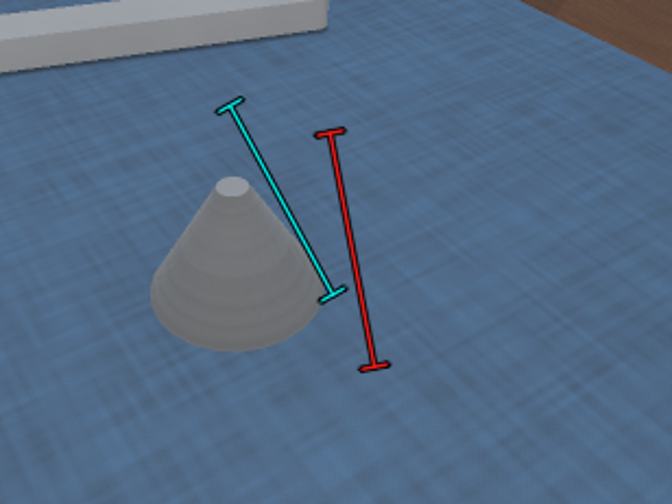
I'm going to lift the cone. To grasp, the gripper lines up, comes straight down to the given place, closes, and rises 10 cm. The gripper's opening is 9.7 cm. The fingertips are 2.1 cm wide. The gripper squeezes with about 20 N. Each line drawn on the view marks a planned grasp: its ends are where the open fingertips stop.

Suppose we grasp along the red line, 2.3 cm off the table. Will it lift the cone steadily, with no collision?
No.
